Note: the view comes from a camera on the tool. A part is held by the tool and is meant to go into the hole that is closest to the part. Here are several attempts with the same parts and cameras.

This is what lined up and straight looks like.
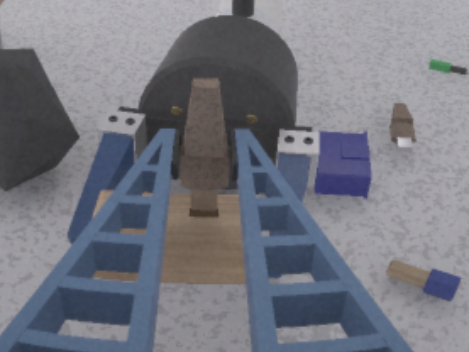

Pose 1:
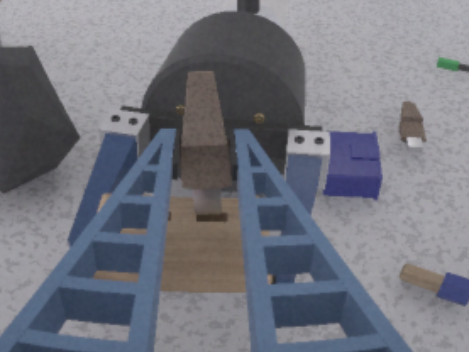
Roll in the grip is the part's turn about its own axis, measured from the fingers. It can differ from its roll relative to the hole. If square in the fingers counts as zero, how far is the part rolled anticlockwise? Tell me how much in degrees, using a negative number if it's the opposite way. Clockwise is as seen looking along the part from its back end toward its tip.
-1
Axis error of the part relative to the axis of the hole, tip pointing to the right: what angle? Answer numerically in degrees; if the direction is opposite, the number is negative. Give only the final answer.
4

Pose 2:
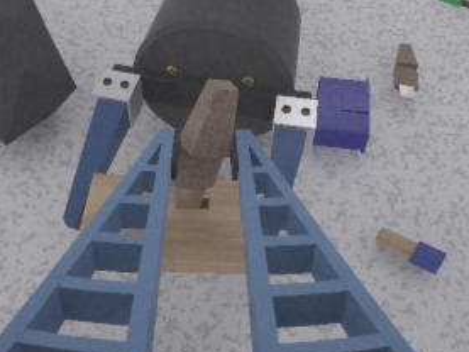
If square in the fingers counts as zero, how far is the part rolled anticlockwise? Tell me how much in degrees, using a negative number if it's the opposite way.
22
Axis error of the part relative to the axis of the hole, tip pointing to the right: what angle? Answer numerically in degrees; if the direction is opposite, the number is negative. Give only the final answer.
-15

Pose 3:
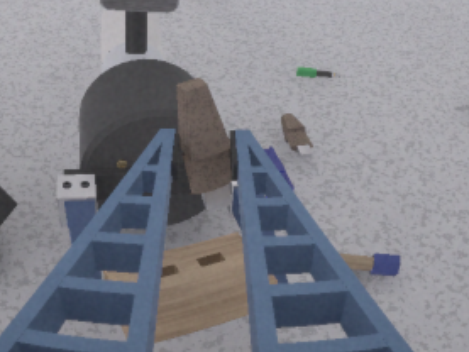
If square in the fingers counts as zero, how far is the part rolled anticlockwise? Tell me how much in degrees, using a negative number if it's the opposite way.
22
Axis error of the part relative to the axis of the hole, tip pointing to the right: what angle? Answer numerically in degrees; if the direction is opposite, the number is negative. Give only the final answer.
11
